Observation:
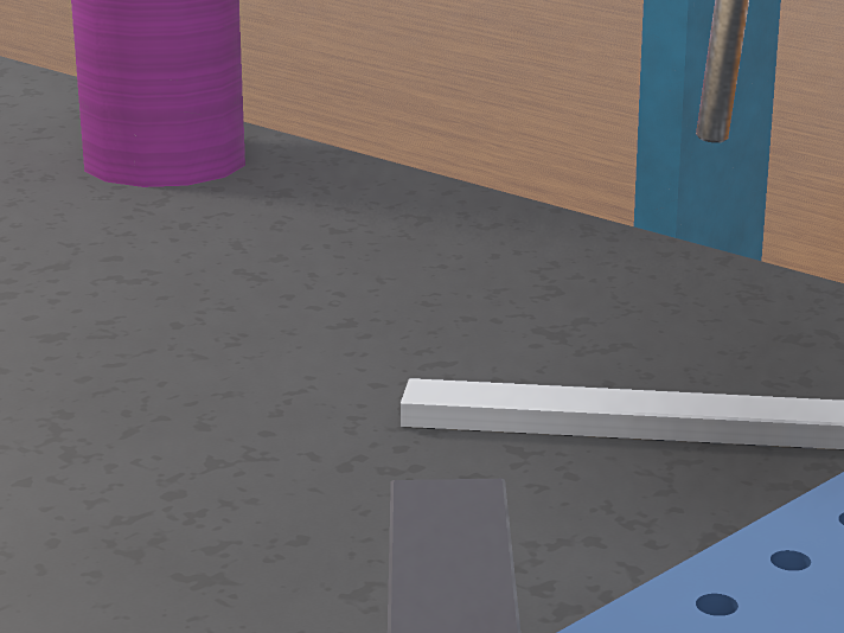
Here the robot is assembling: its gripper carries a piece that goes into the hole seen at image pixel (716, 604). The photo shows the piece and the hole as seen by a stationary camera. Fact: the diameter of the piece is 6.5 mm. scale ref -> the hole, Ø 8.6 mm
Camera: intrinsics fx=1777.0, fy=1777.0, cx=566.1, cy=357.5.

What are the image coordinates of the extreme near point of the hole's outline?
(716, 615)
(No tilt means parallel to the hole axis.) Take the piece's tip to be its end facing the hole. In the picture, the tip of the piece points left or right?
left
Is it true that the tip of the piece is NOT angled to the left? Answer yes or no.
no
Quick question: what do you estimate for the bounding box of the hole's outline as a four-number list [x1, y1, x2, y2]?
[695, 593, 738, 615]
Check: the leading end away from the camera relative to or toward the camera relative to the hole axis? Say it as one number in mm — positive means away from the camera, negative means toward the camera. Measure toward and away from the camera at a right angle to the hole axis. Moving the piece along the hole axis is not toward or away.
33.0
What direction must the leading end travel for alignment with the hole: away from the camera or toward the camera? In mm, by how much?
Toward, 33.0 mm
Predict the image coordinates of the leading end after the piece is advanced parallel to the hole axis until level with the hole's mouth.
(688, 523)
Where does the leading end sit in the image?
(711, 138)
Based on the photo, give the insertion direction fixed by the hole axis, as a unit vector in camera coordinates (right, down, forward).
[-0.03, 0.92, 0.40]
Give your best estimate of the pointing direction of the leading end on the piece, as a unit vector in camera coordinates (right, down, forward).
[-0.11, 0.91, 0.41]
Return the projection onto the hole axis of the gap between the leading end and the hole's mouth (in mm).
87.4 mm
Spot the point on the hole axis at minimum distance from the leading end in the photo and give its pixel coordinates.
(745, 192)
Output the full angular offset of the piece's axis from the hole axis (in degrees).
5°
